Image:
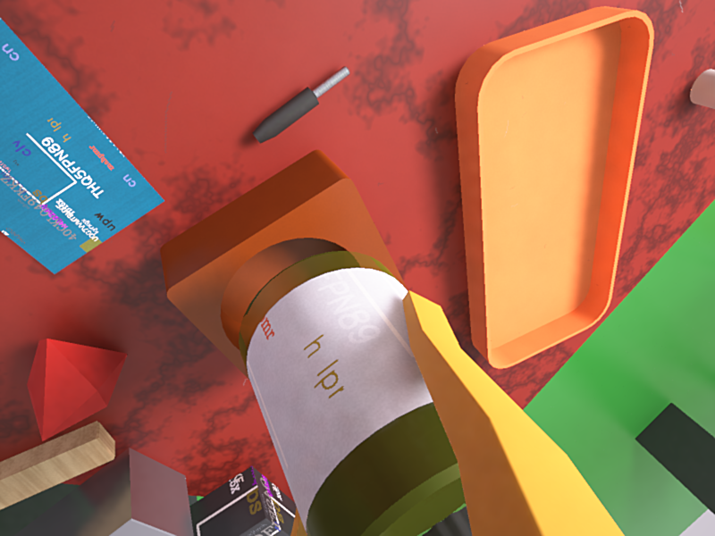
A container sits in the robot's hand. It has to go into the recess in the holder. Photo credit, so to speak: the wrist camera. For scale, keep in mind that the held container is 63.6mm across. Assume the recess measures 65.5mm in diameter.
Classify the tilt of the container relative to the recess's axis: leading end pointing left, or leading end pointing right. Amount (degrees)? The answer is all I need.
Left, 1°
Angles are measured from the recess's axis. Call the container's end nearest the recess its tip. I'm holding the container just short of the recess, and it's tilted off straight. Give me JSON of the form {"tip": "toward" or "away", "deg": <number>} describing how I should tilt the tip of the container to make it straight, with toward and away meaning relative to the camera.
{"tip": "away", "deg": 2}
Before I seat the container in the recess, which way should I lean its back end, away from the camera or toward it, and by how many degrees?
Toward the camera, by 2 degrees.
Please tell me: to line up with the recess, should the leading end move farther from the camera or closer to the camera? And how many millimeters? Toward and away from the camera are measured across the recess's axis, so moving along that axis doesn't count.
Farther, 11.8 mm
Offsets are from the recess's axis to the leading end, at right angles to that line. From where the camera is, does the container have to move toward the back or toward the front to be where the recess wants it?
back
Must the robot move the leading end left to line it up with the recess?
Yes
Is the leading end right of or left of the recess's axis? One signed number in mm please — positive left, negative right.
-5.6
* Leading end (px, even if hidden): (321, 321)
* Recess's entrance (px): (296, 303)
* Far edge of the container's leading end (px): (344, 366)
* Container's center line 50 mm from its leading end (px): (381, 420)
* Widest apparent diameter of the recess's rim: 150 px
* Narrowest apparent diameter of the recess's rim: 116 px
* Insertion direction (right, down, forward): [-0.38, -0.51, 0.77]
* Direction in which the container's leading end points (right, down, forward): [-0.42, -0.53, 0.74]
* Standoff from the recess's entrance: 30.6 mm
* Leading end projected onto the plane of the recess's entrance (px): (297, 278)
